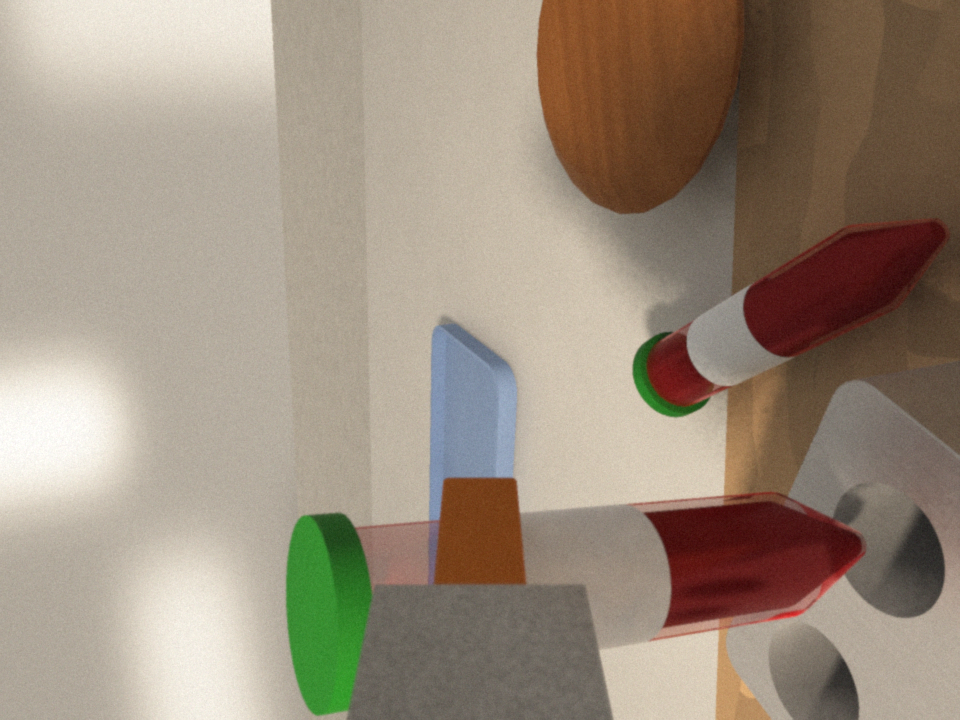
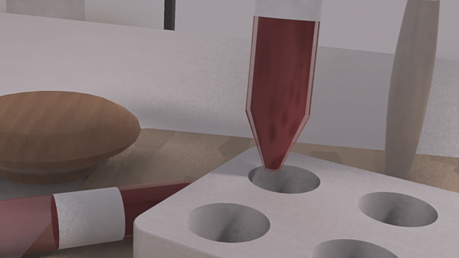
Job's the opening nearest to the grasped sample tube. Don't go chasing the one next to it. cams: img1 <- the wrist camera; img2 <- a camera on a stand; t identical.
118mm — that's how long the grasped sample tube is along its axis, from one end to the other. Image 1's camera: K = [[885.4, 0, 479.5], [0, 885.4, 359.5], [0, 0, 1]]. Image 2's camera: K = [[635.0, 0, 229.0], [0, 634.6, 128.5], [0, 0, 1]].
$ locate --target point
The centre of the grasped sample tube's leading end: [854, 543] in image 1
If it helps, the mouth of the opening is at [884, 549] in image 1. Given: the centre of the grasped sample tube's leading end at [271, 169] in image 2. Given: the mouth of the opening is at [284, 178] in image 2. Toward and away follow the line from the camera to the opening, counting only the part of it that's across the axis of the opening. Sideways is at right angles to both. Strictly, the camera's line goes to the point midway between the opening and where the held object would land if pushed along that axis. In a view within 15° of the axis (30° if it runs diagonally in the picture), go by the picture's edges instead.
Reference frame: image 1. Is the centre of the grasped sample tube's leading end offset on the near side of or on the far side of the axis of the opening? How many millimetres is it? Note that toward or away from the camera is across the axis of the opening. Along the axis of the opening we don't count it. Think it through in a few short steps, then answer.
Image 1: tip at [854, 543], opening at [884, 549]
Image 2: tip at [271, 169], opening at [284, 178]
Let g be the gap along the axis, d the offset away from image 1's camera, and s the offset downward in image 1
s ≈ -2.8 mm
In image 1 it looks 5.2 mm out along the axis: 0.71 g + 0.71 d + 0.01 s = 5.2
In image 2 it looks 2.9 mm out along the axis: 0.92 g - 0.22 d - 0.32 s = 2.9
Solving: g = 3.2 mm, d = 4.2 mm
So: Far side, 4.2 mm
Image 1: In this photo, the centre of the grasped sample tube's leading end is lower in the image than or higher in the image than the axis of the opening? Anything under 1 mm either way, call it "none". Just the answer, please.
Higher
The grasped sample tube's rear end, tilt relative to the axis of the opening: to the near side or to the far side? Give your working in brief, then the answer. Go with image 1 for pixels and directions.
If it were straight, the grasped sample tube would be seen about 46° from end-on
It's seen about 42° from end-on
Its rear end leans 46 - 42 = 4° to the near side, so its tip points to the far side
So: Near side
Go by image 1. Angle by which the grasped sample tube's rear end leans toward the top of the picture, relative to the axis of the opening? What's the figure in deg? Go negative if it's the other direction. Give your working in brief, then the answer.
Tip at [854, 543]
50 mm back along its center line: [665, 567]
If it were straight, that would be at [661, 599]
The difference has a component of 28.5 px toward the top of the picture
At about 5.52 px/mm, that's 28.5 / 5.52 = 5.2 mm
Its rear end leans asin(5.2 / 50) = 6° that way, so its tip points toward the bottom of the picture
So: 6
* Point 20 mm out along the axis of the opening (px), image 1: [812, 570]
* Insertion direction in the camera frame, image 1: [0.91, -0.13, 0.41]
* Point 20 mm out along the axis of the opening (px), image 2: [288, 130]
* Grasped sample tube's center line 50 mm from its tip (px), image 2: [284, 41]
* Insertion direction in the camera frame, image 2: [-0.06, 0.94, 0.33]
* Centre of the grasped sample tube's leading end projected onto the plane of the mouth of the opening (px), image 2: [271, 177]
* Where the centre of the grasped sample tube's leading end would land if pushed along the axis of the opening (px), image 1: [865, 540]
